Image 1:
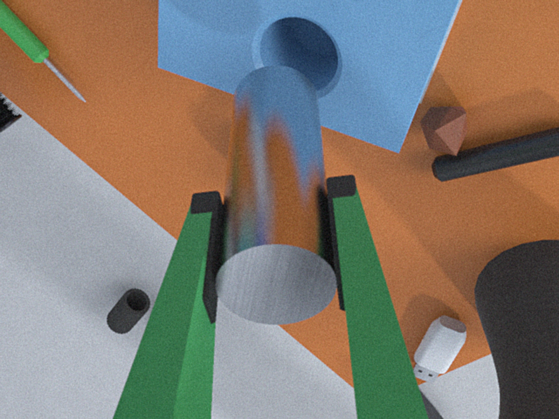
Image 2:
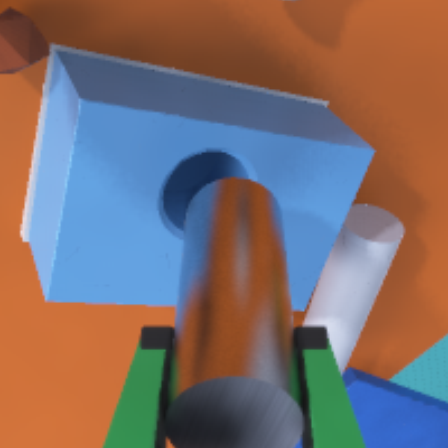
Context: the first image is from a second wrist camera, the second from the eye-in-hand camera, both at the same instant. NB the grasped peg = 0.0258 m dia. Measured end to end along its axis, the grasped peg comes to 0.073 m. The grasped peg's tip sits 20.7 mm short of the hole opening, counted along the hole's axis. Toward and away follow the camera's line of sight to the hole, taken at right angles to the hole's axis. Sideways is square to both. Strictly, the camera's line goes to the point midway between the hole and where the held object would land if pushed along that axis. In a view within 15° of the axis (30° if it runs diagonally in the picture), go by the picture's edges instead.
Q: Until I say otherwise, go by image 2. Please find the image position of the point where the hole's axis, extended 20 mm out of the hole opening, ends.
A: (233, 233)

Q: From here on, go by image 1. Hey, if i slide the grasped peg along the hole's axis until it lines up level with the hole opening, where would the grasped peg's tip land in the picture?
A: (297, 70)

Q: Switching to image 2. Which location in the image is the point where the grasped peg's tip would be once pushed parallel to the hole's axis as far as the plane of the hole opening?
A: (208, 185)

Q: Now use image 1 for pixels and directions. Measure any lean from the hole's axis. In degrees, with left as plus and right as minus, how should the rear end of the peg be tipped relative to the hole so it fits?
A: +17.2°

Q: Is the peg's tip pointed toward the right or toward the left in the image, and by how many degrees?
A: Toward the left, 17.2°

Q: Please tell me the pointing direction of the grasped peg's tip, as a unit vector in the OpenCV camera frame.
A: [0.00, -0.66, 0.75]

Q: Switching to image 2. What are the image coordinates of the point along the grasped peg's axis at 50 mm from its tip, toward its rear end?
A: (234, 344)

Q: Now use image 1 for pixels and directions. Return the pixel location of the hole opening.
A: (296, 59)

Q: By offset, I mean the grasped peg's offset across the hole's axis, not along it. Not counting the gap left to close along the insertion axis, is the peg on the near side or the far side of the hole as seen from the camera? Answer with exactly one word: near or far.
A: far

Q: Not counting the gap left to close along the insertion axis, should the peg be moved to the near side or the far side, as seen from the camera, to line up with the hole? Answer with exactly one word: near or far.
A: near

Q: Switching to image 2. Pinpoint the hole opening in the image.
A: (209, 197)

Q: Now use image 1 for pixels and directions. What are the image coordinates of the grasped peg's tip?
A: (275, 103)

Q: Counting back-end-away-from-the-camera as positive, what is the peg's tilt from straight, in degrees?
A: -11.6 degrees

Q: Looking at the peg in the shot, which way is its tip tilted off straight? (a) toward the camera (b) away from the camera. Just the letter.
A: b

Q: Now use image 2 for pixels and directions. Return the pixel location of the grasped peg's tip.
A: (234, 222)

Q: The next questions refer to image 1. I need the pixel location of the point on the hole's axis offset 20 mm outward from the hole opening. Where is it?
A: (274, 90)

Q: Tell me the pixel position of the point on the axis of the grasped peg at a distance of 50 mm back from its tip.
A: (275, 214)
